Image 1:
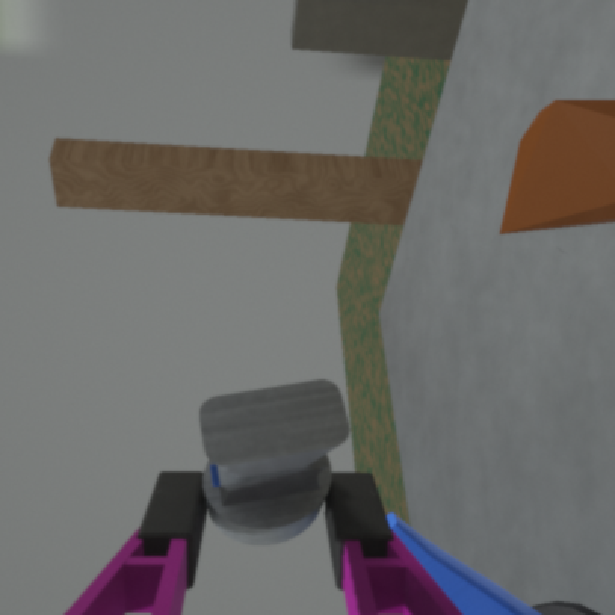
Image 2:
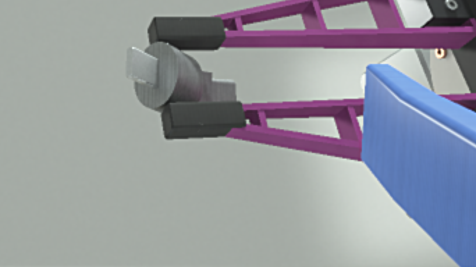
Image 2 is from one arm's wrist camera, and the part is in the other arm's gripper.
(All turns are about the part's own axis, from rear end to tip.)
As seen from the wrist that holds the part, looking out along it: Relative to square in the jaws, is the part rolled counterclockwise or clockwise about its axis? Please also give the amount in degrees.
11° counterclockwise
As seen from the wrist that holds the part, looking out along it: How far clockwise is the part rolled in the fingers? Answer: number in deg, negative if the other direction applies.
-11
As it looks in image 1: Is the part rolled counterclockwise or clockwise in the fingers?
counterclockwise
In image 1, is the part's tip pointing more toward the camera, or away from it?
away
